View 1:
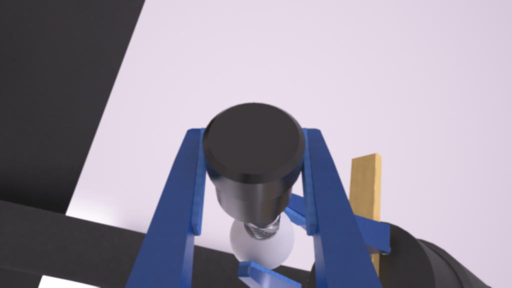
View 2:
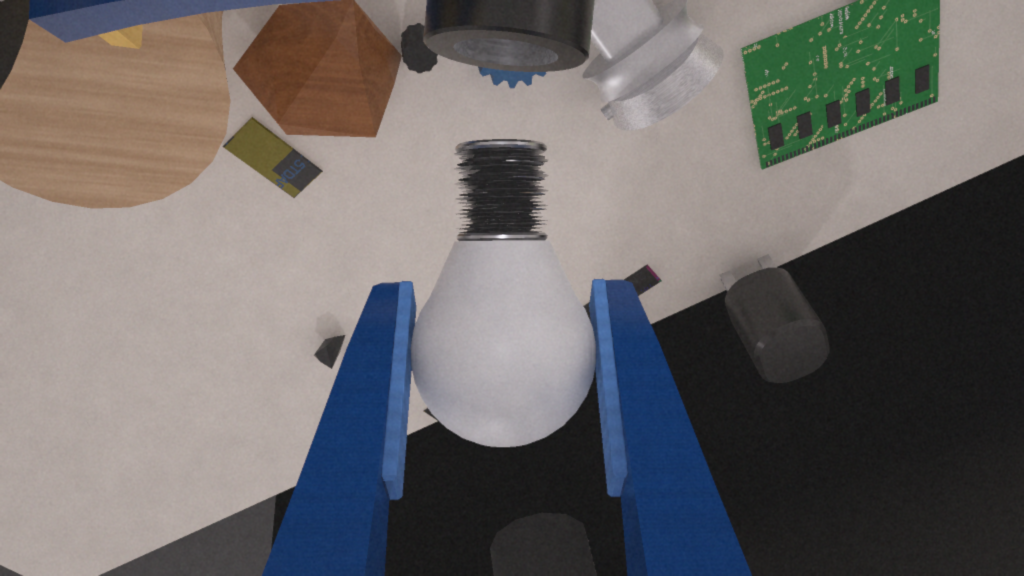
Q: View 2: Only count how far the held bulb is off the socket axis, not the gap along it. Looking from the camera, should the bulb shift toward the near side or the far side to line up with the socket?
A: Far side
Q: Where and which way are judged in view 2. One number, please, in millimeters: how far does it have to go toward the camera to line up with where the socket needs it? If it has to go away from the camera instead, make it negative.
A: -2 mm
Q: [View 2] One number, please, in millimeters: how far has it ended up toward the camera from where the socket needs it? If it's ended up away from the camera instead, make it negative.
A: +2 mm
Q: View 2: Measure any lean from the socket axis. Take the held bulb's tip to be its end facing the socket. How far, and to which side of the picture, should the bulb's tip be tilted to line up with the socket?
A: 6° to the right
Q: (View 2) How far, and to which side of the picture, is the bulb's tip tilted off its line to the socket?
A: 6° to the left
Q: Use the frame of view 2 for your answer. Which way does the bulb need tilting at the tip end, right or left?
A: Right
